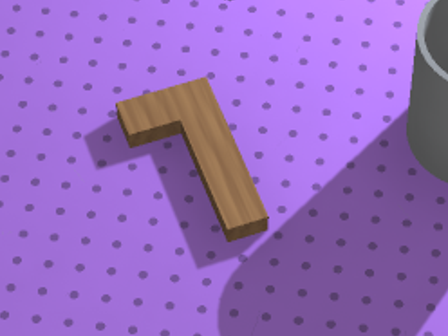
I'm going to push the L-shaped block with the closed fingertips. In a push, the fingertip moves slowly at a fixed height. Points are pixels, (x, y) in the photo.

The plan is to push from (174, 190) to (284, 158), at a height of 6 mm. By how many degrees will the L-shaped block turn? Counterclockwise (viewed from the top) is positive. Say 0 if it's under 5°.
51

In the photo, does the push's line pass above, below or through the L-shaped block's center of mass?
Below it

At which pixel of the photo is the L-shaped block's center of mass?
(200, 148)
